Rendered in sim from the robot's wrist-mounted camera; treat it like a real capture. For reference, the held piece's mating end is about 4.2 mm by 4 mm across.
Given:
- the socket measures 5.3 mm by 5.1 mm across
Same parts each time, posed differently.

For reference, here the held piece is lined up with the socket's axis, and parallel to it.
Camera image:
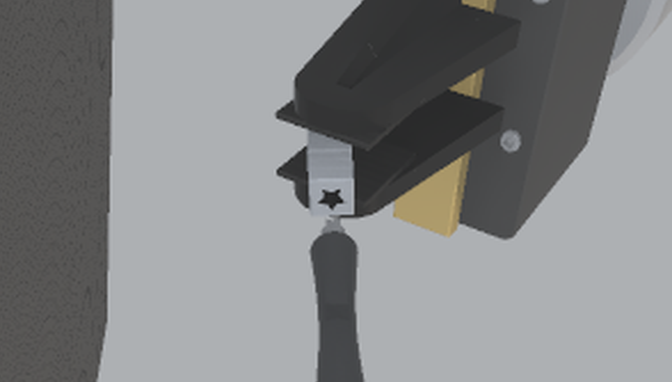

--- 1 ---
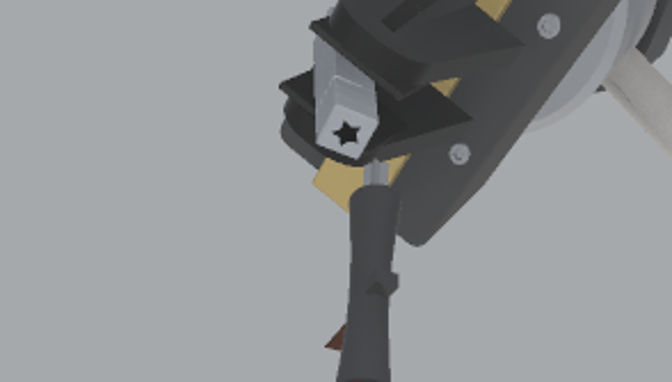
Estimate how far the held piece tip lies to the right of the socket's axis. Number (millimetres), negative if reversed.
+4.7

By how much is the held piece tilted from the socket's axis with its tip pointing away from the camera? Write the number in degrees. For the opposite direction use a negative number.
-14

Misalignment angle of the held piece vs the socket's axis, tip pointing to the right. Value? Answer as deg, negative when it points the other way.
+7
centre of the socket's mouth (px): (347, 133)

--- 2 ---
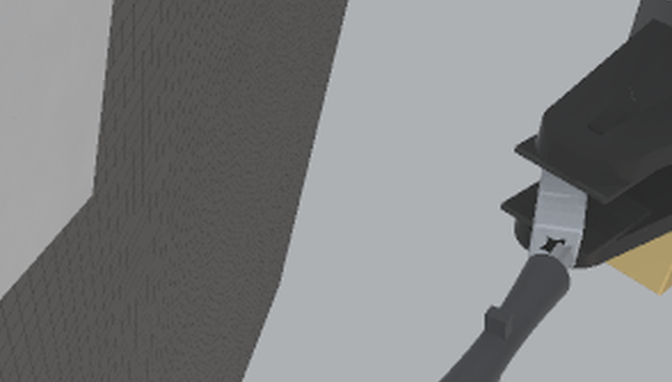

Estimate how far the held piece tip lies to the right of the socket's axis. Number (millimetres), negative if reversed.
+1.9

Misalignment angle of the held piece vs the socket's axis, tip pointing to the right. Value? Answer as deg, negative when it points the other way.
+20
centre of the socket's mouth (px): (554, 247)

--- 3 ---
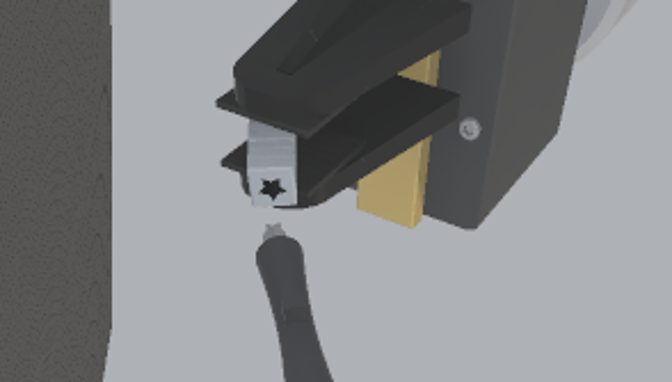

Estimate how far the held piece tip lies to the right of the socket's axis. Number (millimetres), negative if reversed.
+0.3

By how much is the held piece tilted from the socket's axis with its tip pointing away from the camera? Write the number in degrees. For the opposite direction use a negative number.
+1

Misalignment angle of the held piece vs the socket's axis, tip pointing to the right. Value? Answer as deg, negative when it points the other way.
-9
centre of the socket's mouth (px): (272, 188)
